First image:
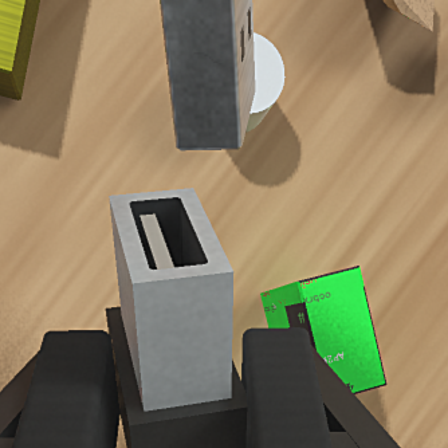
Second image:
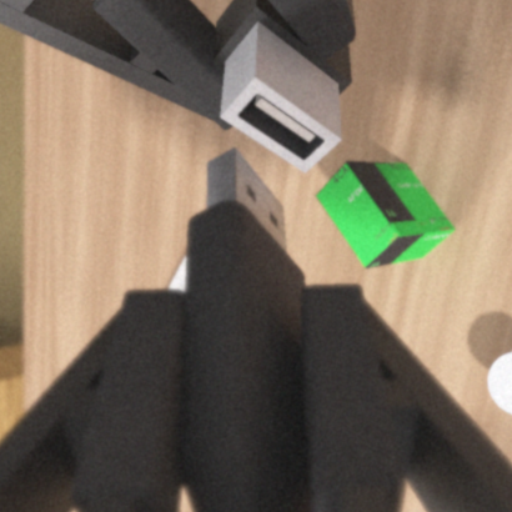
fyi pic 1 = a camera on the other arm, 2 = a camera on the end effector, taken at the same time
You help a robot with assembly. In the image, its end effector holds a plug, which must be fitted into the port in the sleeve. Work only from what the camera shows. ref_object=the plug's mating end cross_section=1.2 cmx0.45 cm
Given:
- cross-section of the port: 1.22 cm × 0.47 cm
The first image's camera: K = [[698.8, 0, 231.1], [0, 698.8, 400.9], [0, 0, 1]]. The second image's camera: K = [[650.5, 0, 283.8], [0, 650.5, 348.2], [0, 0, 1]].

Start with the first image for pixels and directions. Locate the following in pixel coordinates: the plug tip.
(219, 119)

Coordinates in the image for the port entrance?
(166, 230)

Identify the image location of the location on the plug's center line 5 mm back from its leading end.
(213, 45)

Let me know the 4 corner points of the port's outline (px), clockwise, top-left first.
(128, 201), (179, 196), (209, 263), (149, 270)

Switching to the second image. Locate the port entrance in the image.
(281, 128)

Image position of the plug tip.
(246, 184)

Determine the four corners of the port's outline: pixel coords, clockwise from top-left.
(257, 92), (325, 140), (304, 161), (236, 115)

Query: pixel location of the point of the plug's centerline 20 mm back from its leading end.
(251, 300)

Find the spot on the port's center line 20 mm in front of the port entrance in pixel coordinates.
(280, 234)

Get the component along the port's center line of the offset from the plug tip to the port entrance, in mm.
9.8

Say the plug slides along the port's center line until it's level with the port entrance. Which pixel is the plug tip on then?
(249, 136)

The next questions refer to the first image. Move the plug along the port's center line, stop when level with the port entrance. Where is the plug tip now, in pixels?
(218, 241)

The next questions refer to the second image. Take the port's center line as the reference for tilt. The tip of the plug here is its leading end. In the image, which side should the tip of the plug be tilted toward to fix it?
Right

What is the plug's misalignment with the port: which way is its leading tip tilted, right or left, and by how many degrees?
Left, 4 degrees

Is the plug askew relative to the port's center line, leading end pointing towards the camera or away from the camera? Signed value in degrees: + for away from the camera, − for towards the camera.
2

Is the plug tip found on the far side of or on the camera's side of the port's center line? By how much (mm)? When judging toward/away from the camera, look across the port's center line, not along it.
1.6 mm to the far side

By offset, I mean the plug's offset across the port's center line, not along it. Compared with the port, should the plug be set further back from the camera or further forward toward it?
Further forward

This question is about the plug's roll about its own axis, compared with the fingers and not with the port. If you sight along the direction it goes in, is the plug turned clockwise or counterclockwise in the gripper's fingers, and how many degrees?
Counterclockwise, 31 degrees

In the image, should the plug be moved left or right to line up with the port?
Right

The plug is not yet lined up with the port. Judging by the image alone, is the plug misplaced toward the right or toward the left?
Toward the left

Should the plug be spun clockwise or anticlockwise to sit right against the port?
anticlockwise

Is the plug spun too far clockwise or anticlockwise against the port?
clockwise

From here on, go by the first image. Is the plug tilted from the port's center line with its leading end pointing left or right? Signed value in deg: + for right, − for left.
4

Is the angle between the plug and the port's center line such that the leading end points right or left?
right

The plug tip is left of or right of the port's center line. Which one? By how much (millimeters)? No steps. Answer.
4.4 mm right

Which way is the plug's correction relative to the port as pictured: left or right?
Left
